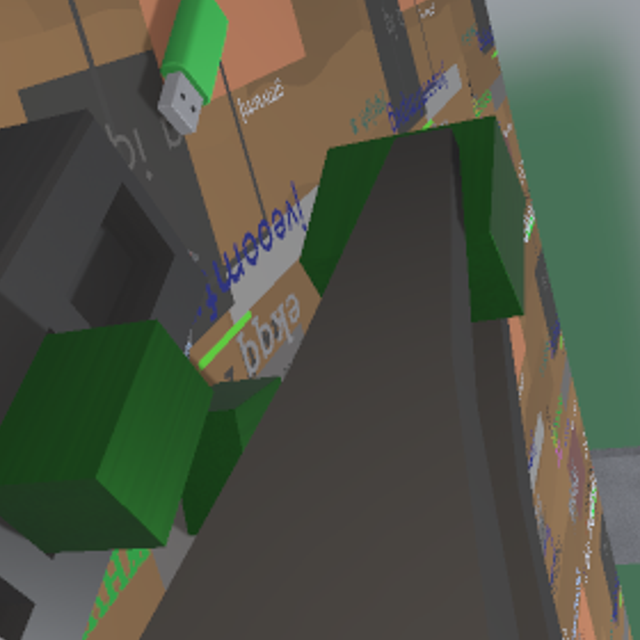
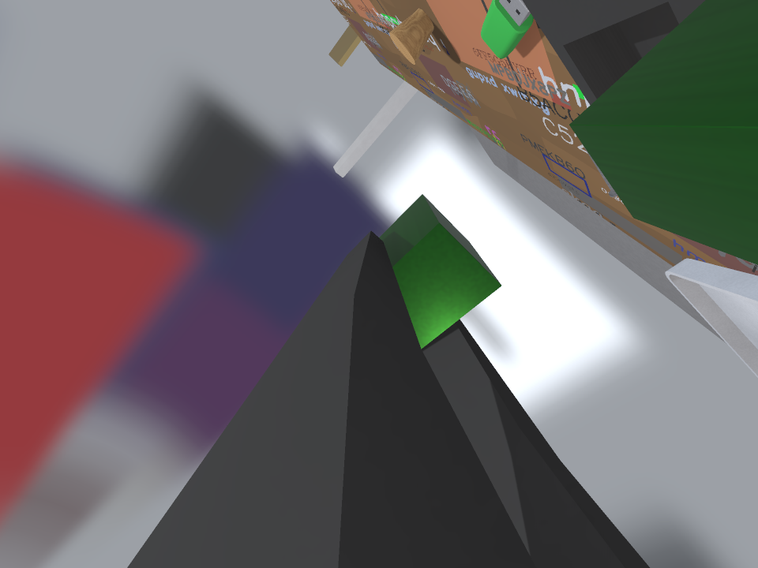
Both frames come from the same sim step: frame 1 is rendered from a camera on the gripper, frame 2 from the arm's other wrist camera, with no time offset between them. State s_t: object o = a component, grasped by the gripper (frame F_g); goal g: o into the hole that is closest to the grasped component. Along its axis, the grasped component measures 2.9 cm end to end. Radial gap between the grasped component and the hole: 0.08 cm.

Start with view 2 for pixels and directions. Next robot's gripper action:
It's lined up and straight, so guide it straight in.
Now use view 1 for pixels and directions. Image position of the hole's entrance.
(125, 273)
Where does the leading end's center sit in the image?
(336, 240)
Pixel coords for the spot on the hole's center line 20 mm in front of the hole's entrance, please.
(224, 258)
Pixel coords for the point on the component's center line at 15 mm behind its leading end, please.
(422, 226)
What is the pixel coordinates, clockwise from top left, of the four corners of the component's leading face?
(327, 148), (367, 224), (345, 338), (298, 261)
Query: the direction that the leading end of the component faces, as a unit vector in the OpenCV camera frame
[-0.93, 0.19, 0.31]
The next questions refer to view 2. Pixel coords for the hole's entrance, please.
(631, 76)
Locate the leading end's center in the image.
(457, 234)
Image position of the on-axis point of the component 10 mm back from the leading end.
(424, 263)
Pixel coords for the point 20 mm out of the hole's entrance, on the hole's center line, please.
(537, 162)
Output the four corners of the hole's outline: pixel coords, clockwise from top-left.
(562, 45), (668, 1), (725, 119), (610, 120)
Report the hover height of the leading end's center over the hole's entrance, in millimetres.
41.0
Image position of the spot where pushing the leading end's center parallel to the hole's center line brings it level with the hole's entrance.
(632, 76)
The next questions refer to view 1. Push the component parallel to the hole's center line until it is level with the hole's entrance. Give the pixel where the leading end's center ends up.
(125, 274)
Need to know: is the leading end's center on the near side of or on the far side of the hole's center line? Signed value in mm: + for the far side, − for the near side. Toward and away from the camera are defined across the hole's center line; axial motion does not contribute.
-0.1
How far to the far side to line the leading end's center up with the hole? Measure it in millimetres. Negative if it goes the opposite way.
0.1
